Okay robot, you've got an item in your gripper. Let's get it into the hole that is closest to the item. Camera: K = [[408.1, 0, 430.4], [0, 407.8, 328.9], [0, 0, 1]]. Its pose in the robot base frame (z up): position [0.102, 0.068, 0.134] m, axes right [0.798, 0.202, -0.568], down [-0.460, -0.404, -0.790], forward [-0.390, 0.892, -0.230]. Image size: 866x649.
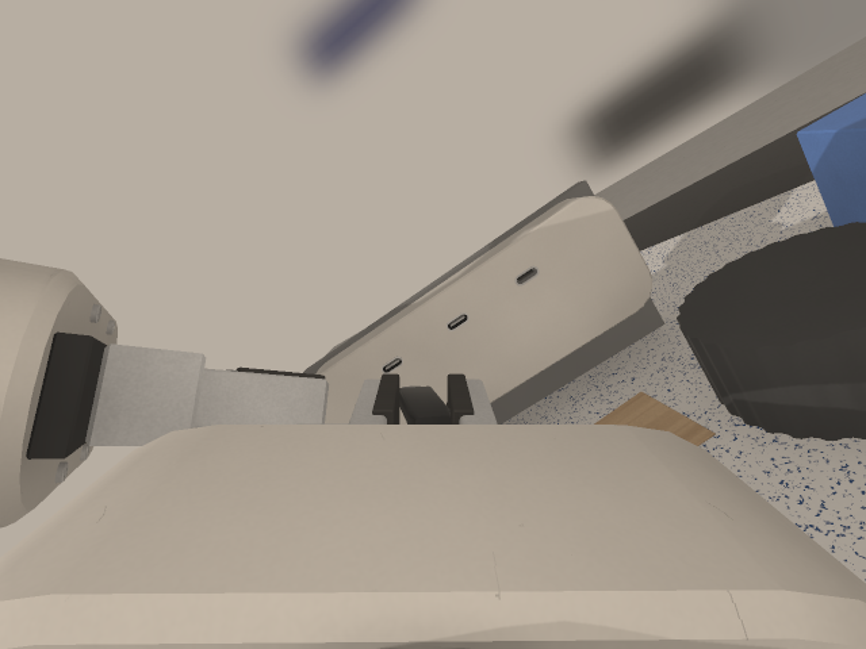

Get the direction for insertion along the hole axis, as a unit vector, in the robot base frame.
[-0.26, 0.96, 0.00]

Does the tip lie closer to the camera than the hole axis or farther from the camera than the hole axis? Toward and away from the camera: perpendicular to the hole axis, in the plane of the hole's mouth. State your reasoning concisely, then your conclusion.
Tip at [411, 389], hole at [392, 365]
Gap along the axis ≈ 13.3 mm
Pushed straight in, it lands at [412, 376]
Its miss has a component of 7.8 px farther from the camera
Scale that way ≈ 2.28 px/mm
Offset = 7.8 / 2.28 = 3.4 mm
Answer: Farther

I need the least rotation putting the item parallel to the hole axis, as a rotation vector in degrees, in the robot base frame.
[1, 0, -14]

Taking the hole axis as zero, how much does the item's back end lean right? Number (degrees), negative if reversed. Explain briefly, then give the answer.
Tip at [411, 389]
30 mm back along its center line: [426, 413]
If it were straight, that would be at [408, 428]
The difference has a component of 16.2 px right
At about 3.22 px/mm, that's 16.2 / 3.22 = 5.0 mm
Its back end leans asin(5.0 / 30) = 10° that way, so its tip points left
Answer: 10

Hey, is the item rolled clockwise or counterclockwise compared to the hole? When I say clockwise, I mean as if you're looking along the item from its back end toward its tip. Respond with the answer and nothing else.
Clockwise

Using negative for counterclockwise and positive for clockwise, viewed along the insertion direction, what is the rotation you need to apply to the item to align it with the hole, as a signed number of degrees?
-35°

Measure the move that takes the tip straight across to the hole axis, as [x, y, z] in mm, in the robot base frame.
[-3.9, -1.1, 8.5]

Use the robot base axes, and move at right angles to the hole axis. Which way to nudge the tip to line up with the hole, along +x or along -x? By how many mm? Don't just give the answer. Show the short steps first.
Move right ≈ -8.7 mm, along [0.70, 0.19, -0.68]
Move farther from the camera ≈ -3.4 mm, along [-0.66, -0.18, -0.73]
x: -8.7 × 0.7 + -3.4 × -0.66 = -3.8 mm
Answer: -x, 3.8 mm

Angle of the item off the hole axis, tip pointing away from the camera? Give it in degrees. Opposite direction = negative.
11

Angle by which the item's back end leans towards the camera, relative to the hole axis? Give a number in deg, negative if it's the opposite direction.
11

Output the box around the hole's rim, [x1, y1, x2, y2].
[382, 358, 401, 372]

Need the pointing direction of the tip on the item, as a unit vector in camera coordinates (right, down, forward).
[-0.21, -0.11, 0.97]

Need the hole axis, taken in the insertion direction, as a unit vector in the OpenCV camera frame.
[-0.02, -0.27, 0.96]
